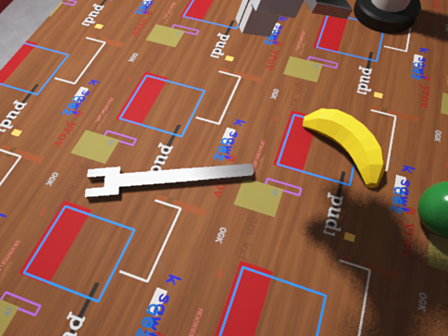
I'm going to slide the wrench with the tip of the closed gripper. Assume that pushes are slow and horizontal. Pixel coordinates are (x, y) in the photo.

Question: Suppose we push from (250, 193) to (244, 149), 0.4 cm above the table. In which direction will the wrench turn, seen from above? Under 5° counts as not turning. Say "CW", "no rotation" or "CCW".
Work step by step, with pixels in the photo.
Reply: In the photo, it goes mostly up.
The center of mass is at (163, 178).
The push's line passes right of the center of mass.
Pushing up, right of the center of mass, turns it counterclockwise.
Answer: CCW
